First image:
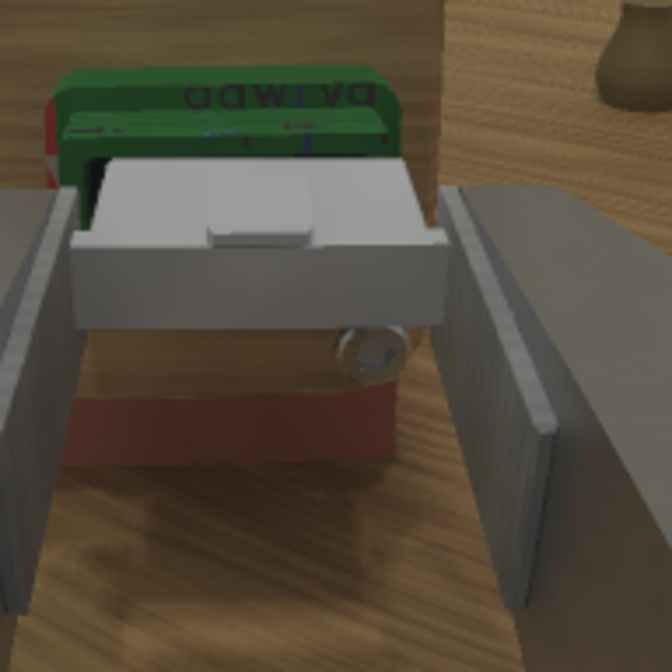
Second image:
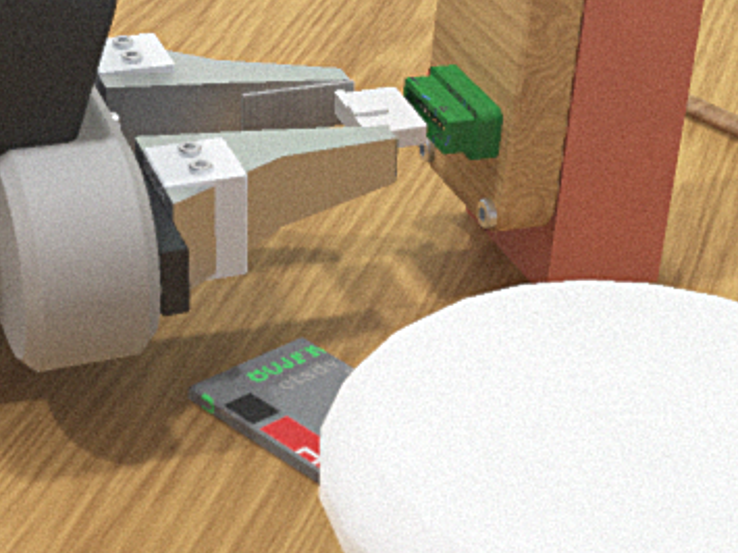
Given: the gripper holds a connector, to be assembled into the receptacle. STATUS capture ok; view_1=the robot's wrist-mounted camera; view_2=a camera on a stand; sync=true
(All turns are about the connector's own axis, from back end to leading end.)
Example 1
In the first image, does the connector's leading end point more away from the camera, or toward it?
Away
